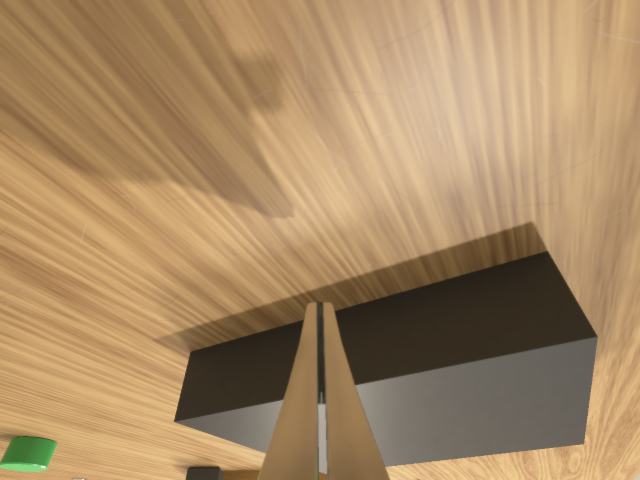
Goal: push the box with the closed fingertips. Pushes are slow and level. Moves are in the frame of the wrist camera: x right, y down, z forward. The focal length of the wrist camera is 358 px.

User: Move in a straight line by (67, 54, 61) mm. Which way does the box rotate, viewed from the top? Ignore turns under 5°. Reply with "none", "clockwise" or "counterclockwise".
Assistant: clockwise

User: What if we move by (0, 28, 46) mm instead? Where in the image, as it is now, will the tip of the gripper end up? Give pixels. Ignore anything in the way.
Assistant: (319, 346)

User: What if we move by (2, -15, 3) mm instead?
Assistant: (325, 263)

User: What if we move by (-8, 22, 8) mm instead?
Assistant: (300, 359)
